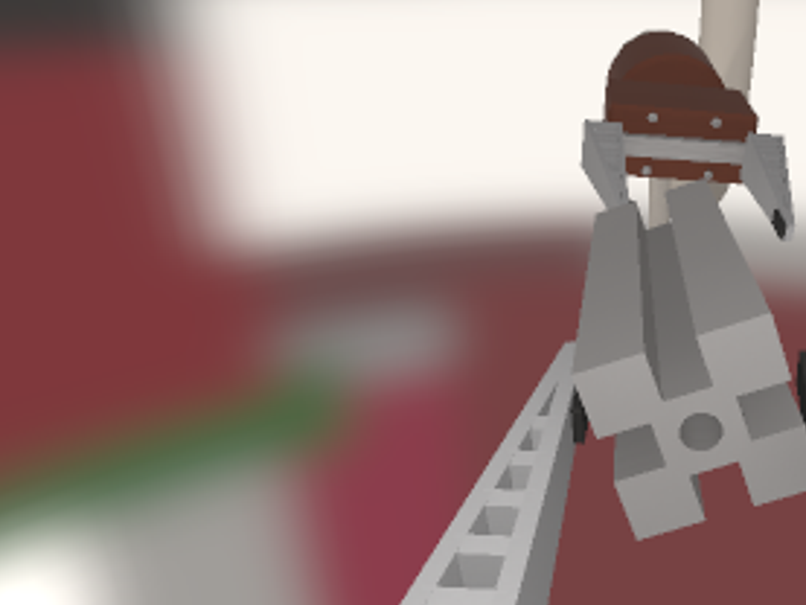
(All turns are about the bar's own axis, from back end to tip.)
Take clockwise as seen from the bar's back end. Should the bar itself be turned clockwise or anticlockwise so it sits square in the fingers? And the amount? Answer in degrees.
Clockwise, 18°
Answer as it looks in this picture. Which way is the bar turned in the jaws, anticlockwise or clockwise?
Anticlockwise
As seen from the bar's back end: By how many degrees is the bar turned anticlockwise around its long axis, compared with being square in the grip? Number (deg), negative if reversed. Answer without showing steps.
+18
